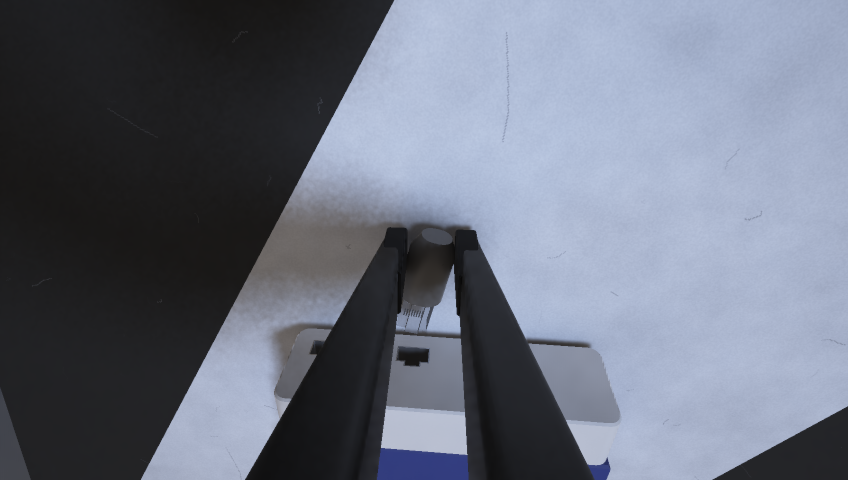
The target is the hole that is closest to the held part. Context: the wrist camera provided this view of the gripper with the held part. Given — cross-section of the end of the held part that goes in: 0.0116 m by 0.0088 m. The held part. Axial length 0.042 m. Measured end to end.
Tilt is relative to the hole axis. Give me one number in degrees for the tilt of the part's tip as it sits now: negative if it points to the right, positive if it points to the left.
+11°

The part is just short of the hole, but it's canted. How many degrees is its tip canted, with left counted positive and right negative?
+11°

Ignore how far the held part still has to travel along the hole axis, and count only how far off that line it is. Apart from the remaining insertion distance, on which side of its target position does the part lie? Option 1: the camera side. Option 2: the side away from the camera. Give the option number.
2

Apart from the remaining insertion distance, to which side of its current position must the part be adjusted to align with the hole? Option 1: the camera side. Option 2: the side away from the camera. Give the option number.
1

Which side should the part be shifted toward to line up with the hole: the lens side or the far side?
the lens side

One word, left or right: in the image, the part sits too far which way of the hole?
left
